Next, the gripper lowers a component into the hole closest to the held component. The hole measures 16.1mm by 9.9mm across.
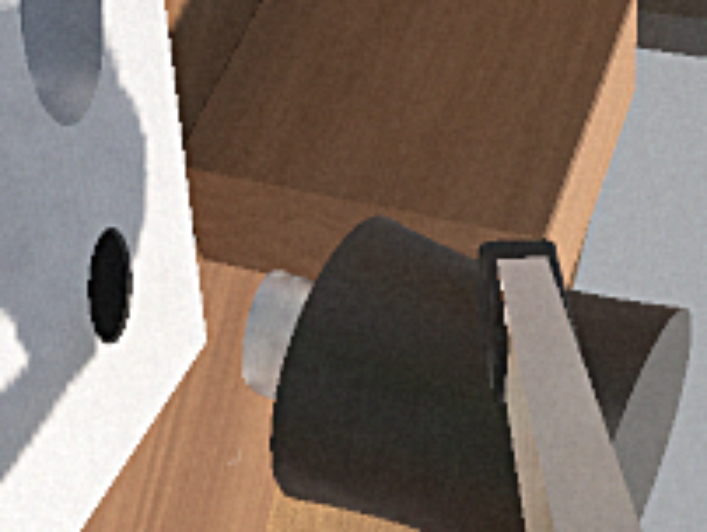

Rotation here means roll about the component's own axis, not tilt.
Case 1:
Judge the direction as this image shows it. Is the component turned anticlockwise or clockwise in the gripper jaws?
clockwise
